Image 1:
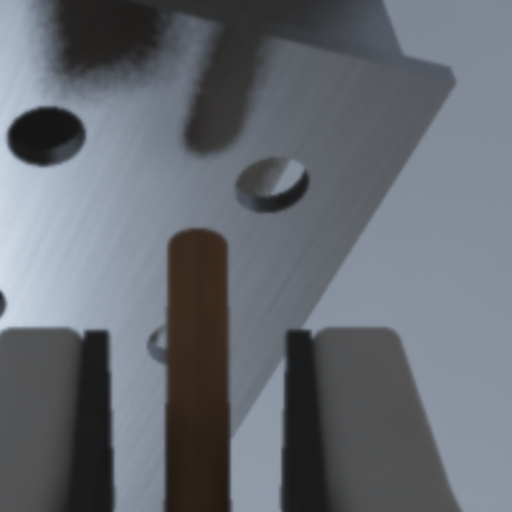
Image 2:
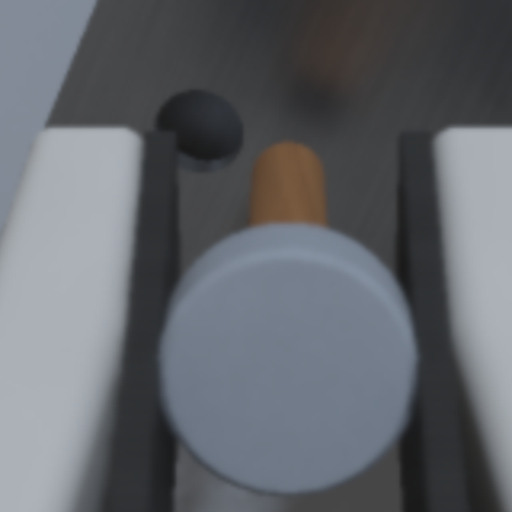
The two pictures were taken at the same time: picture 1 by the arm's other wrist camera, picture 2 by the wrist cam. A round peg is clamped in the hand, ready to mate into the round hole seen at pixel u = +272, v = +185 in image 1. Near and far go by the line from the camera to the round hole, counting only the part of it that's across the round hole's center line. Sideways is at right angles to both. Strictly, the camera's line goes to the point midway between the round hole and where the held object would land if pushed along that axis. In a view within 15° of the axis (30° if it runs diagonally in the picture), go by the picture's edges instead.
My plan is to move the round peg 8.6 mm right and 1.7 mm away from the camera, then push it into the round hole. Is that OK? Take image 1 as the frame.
No. Tilt the round peg's tail end 10° right and 8° toward the camera, pivoting on its leading end. Then make that move, and slide it straight in.
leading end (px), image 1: x=197, y=245
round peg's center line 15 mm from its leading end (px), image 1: x=197, y=378
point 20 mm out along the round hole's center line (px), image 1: x=309, y=330
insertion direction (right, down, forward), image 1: [-0.14, -0.68, 0.72]
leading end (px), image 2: x=287, y=177
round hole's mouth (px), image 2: x=199, y=131
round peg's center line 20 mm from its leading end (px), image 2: x=287, y=252
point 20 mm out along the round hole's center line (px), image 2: x=151, y=237
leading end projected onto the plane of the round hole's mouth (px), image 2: x=301, y=139
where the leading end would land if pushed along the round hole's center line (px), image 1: x=186, y=192
